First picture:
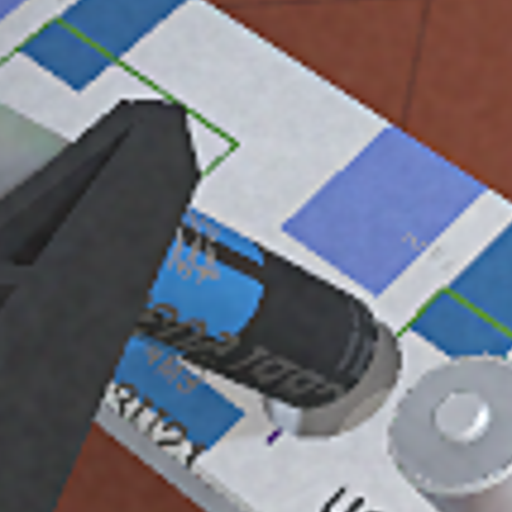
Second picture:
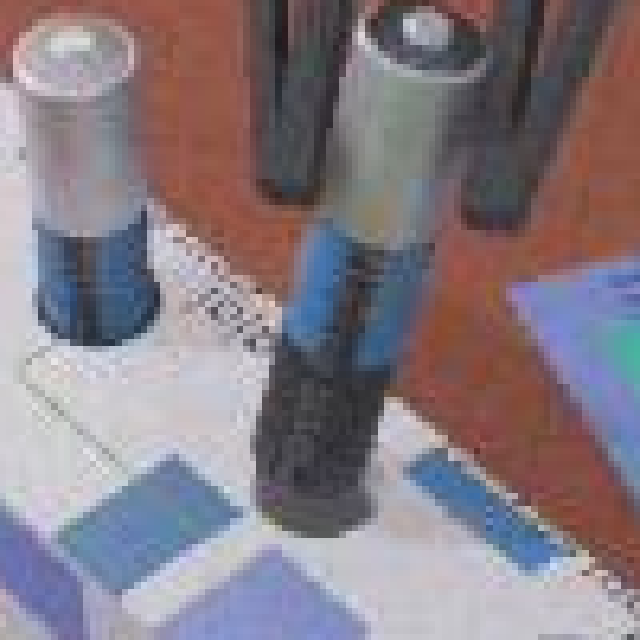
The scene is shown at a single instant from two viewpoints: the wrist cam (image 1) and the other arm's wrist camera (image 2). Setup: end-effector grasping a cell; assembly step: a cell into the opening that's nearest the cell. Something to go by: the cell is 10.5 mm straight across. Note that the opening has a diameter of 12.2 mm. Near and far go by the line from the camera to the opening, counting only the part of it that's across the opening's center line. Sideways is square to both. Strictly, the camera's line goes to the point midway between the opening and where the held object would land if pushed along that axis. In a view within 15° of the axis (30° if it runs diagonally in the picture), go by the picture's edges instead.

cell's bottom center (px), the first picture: (324, 351)
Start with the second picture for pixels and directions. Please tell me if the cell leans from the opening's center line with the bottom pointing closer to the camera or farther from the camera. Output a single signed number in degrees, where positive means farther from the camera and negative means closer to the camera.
-5
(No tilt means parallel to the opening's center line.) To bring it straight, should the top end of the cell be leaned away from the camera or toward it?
Lean it 5 degrees toward the camera.
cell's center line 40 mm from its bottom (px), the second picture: (413, 80)
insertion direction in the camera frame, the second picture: [-0.02, 0.55, 0.84]
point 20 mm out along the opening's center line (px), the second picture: (318, 325)
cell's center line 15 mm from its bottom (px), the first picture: (205, 293)
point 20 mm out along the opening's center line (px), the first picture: (225, 264)
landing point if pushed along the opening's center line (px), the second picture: (307, 487)
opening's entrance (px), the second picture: (318, 486)
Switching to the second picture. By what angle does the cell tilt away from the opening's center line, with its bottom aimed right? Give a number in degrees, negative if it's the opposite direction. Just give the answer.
-12
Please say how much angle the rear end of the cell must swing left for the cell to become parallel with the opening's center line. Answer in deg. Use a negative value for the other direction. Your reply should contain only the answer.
12
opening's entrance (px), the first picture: (331, 374)
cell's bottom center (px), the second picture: (307, 458)
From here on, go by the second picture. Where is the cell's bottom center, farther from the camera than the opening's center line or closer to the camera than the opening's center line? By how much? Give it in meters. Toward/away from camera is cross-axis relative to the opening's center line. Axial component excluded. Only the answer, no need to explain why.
closer, 0.0001 m
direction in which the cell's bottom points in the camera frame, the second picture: [-0.23, 0.61, 0.76]
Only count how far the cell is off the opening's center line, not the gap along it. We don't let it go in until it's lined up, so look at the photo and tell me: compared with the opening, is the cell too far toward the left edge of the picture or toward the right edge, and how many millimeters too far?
Toward the left edge, 1.0 mm
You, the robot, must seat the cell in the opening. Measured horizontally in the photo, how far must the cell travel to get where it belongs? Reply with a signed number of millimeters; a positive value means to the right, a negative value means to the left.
+1.0 mm
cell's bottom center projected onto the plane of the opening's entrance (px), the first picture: (342, 370)
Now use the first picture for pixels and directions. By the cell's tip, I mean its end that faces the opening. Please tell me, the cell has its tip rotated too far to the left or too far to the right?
Too far to the right.
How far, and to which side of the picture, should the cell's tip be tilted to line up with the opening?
13° to the left
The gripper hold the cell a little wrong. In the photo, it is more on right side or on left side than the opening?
Right side
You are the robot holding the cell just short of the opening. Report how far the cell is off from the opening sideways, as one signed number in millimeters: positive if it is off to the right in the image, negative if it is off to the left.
+0.9 mm
